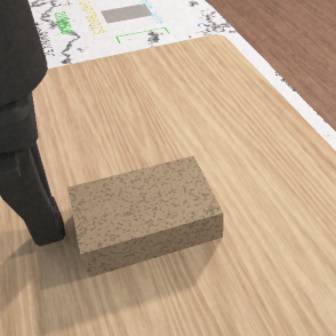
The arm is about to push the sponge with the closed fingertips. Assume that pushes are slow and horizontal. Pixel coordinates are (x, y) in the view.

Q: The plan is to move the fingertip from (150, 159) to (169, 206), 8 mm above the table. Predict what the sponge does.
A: It slides, and turns clockwise by about 25° (seen from above).
